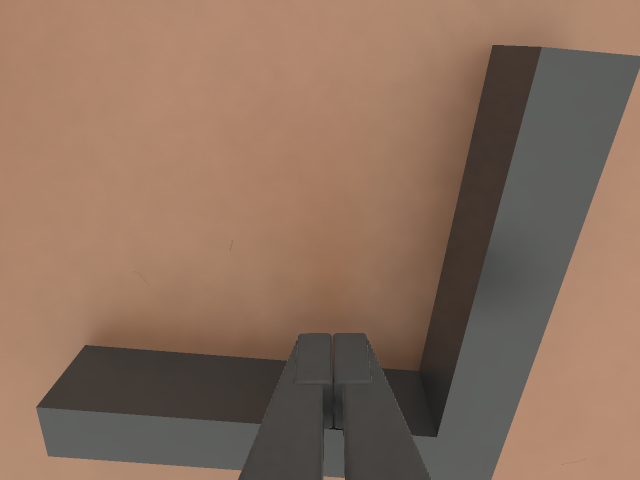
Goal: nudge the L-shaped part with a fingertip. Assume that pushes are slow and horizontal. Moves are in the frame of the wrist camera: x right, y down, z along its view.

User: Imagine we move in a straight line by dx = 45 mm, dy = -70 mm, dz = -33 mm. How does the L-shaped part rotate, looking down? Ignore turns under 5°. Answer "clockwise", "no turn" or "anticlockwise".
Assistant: clockwise

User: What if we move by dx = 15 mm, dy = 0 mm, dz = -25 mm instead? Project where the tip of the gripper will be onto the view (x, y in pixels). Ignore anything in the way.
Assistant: (407, 386)

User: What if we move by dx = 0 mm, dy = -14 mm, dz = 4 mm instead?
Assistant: (332, 300)

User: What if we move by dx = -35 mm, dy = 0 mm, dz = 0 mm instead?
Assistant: (202, 354)

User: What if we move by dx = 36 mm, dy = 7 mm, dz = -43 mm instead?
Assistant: (553, 465)

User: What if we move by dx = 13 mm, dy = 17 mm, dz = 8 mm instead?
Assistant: (377, 407)
